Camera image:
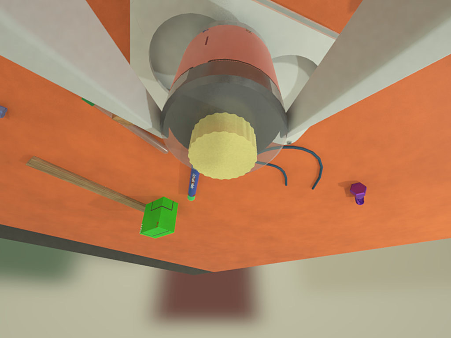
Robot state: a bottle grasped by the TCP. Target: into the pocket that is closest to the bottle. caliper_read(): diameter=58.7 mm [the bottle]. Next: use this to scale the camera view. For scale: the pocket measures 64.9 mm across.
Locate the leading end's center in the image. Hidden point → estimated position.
(227, 70)
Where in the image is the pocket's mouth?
(196, 67)
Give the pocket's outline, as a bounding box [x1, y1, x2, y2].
[148, 13, 242, 105]
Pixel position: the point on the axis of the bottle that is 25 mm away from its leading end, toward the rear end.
(226, 90)
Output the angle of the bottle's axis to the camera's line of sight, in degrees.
24
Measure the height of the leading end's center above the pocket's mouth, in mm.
8
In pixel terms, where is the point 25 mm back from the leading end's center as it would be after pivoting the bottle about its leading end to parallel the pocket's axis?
(227, 93)
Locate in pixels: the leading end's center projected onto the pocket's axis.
(195, 74)
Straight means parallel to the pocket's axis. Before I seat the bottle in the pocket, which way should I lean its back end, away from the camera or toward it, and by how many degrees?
Away from the camera, by 5 degrees.
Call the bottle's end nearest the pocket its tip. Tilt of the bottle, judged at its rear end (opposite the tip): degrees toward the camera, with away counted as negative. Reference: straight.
5°
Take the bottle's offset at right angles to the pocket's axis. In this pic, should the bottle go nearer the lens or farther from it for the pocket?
Farther
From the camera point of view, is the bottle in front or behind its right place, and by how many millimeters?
In front, 5 mm
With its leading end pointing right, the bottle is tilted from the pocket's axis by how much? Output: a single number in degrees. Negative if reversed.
2
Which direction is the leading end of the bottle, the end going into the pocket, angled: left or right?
right
